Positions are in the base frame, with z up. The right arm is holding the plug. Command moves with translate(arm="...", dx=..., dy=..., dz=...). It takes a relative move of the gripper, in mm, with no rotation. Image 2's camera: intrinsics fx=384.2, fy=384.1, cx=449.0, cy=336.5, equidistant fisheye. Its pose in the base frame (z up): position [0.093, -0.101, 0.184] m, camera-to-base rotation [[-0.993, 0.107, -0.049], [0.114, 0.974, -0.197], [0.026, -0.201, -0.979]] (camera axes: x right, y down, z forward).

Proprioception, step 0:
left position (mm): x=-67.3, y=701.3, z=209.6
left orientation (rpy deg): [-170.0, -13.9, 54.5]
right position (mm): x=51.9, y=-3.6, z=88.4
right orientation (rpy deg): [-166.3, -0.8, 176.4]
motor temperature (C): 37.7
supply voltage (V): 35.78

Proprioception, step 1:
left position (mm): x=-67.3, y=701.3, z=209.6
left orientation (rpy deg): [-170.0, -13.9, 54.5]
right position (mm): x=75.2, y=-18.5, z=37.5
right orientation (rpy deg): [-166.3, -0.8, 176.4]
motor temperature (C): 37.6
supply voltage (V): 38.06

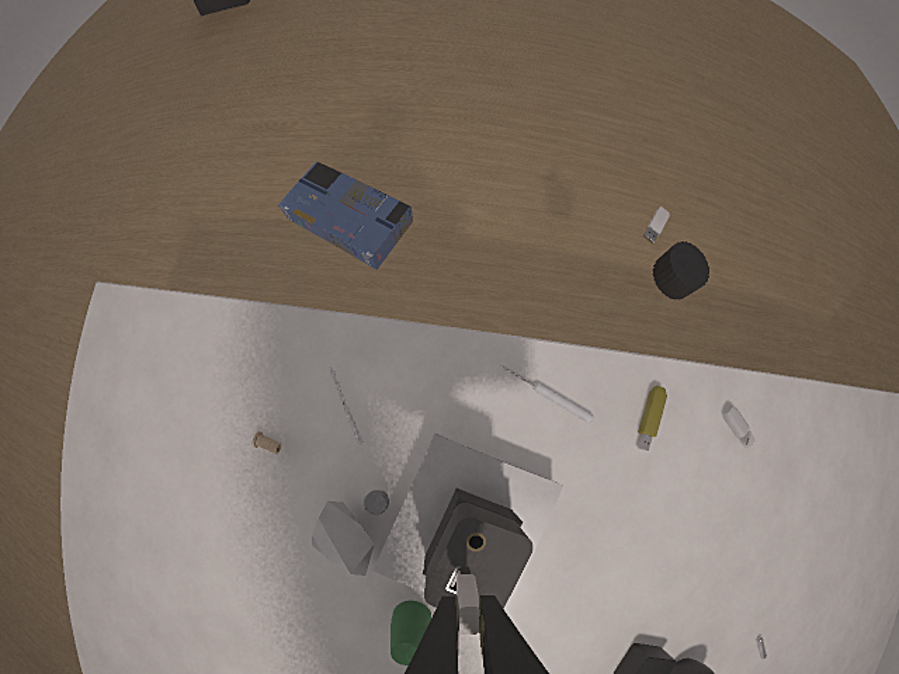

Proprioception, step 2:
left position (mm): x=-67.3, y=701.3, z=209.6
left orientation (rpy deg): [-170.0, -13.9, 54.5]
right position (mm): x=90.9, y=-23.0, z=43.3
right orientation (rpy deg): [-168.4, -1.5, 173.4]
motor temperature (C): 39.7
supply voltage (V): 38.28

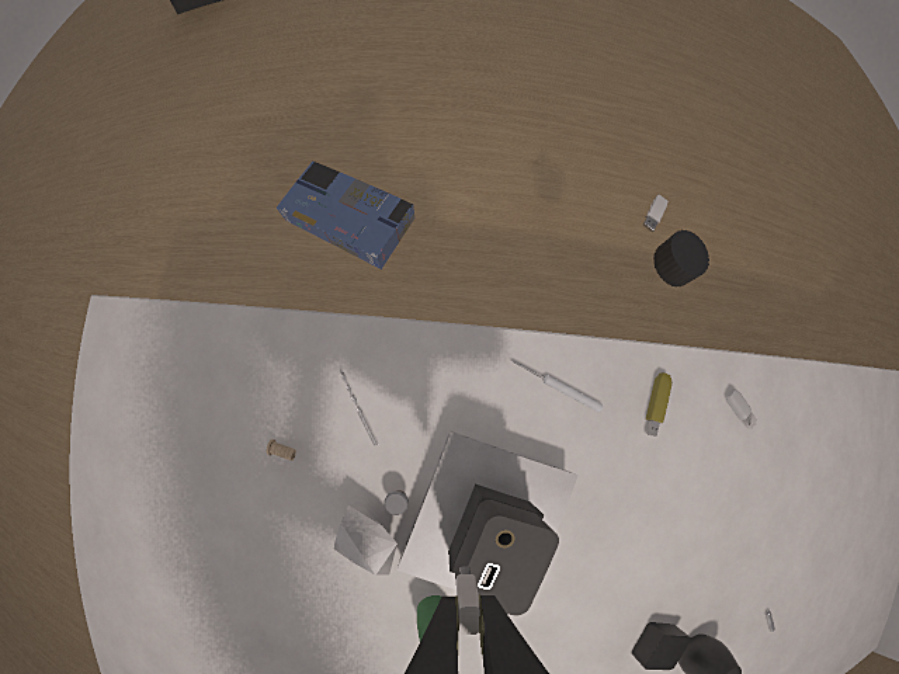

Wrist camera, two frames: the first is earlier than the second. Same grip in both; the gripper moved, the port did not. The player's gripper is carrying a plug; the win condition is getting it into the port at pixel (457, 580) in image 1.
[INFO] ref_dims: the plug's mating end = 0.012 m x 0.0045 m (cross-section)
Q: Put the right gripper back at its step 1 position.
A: translate(arm="right", dx=-15.7, dy=4.5, dz=-5.8)
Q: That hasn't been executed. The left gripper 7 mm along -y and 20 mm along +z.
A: translate(arm="left", dx=0.0, dy=-7.0, dz=20.0)
